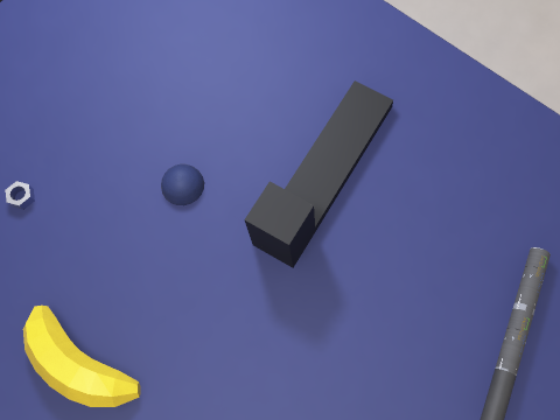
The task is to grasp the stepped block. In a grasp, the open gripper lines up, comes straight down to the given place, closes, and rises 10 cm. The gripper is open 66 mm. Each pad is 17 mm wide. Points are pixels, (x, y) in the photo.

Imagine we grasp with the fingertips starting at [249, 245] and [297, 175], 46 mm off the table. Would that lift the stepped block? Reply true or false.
true
